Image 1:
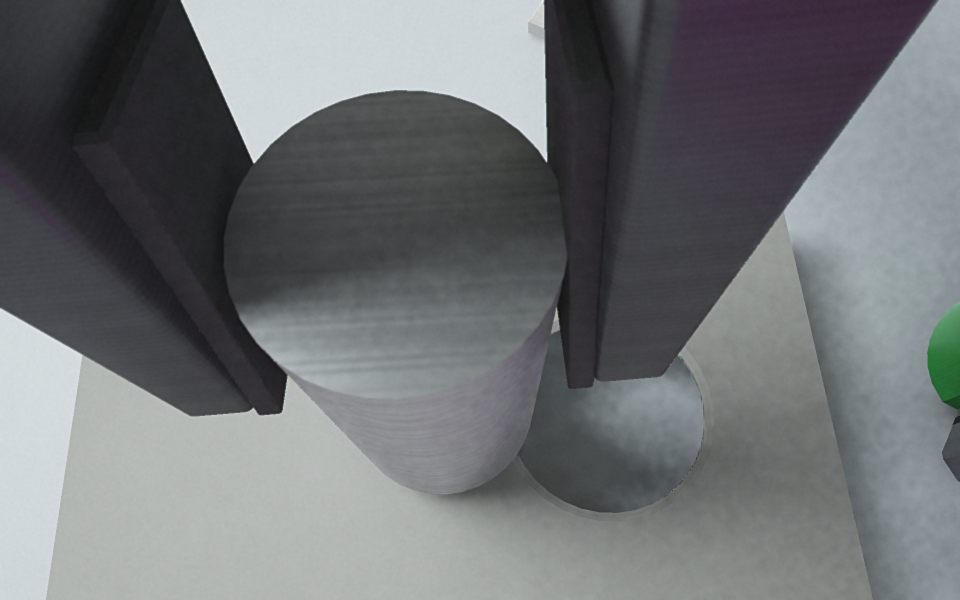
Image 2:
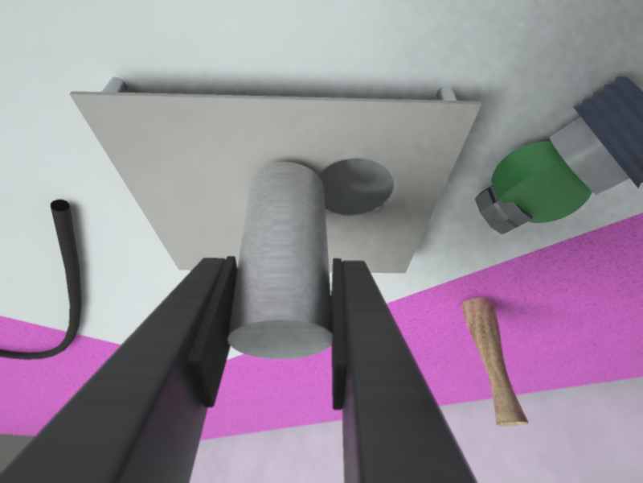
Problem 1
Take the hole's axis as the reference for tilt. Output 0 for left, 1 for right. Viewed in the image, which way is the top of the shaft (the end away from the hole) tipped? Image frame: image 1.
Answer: 1
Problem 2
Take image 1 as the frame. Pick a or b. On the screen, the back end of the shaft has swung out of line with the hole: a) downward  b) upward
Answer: b
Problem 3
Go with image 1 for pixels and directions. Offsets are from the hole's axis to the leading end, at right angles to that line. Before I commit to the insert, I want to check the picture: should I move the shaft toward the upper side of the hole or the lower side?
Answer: Move it toward the lower side in the picture.
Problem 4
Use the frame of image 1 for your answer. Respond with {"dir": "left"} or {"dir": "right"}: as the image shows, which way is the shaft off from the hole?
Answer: {"dir": "left"}
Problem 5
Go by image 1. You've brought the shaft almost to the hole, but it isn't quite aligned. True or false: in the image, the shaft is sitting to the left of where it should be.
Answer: True
